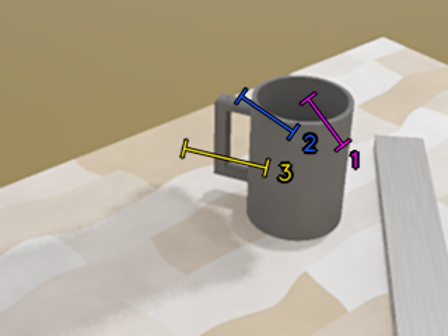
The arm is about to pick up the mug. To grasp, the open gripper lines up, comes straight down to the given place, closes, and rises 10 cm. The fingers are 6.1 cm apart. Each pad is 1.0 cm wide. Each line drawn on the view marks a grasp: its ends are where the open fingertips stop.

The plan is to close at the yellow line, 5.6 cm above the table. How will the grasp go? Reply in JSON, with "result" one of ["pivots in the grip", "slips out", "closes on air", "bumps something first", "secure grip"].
{"result": "bumps something first"}
